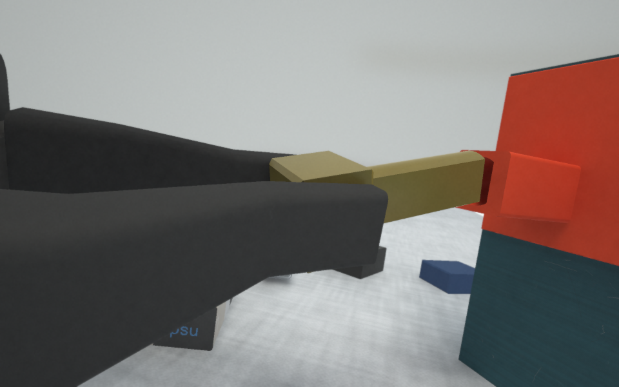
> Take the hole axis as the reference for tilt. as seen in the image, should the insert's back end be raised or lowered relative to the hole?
it should be raised.

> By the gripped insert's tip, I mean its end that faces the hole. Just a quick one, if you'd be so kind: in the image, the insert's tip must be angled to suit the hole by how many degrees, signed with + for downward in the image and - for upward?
+15°

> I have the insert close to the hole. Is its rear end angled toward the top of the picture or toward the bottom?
Bottom

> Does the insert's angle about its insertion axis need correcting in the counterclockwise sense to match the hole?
Yes.

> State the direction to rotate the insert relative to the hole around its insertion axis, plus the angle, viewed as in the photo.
counterclockwise, 9°

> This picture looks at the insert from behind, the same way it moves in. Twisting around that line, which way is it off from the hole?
Clockwise.

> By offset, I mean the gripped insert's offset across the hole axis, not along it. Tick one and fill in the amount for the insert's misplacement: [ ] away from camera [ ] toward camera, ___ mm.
Toward camera, 5.0 mm

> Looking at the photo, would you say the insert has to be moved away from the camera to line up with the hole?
Yes

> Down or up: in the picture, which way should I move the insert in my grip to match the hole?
down
